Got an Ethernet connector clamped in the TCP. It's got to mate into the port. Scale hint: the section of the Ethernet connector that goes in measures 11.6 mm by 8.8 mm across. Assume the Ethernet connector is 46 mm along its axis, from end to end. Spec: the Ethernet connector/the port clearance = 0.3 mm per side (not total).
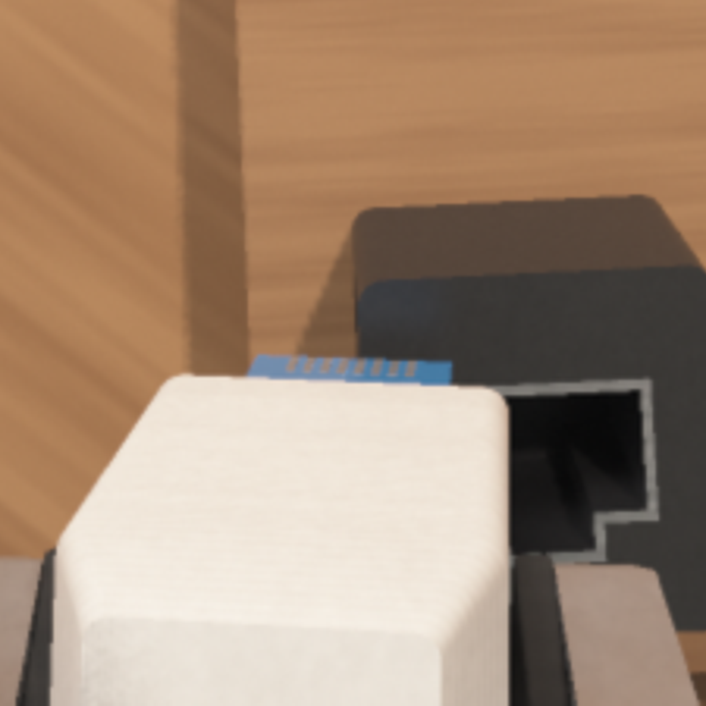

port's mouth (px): [545, 454]
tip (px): [353, 416]
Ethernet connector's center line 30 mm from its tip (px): [301, 597]
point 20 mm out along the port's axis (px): [592, 601]
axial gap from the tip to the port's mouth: 3 mm
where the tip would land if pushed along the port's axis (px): [352, 398]
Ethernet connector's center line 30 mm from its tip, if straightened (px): [371, 655]
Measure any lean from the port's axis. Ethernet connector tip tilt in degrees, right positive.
5
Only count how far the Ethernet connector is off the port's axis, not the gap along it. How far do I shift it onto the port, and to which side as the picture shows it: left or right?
11 mm to the right
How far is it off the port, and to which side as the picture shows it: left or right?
11 mm to the left
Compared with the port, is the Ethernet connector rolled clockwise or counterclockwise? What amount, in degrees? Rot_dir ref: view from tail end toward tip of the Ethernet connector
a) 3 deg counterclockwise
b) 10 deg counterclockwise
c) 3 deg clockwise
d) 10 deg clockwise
c
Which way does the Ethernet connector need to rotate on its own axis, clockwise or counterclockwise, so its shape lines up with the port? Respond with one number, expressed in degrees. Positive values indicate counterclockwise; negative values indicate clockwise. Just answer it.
3
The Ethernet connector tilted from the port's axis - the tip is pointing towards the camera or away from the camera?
away
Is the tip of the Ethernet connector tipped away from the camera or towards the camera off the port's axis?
away
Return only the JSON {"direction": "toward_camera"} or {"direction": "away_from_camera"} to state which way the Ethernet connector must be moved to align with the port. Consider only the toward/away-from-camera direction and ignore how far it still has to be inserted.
{"direction": "away_from_camera"}
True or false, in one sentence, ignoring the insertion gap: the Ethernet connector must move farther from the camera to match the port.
True, it must move farther from the camera.
